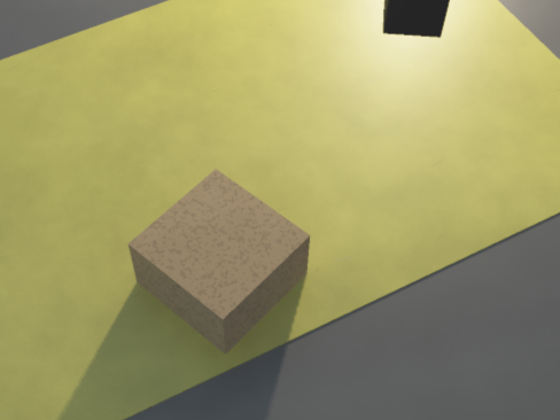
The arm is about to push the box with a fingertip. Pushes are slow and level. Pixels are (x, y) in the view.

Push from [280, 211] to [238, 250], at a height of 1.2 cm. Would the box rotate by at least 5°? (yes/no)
no
